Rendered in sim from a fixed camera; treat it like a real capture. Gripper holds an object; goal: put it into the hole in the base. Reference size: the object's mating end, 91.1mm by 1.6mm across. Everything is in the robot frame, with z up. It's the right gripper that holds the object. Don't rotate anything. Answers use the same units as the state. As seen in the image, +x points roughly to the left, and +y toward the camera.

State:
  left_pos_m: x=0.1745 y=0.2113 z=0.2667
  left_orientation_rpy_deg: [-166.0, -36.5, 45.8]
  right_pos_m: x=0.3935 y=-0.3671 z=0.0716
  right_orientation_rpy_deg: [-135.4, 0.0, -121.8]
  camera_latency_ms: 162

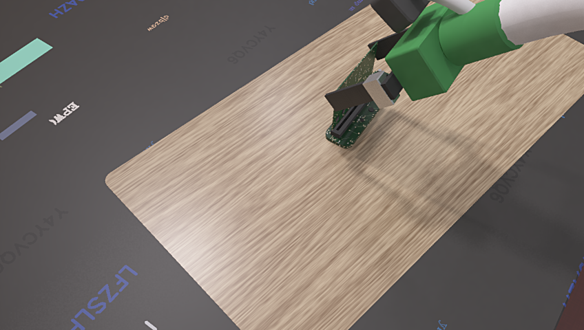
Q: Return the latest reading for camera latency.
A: 162 ms
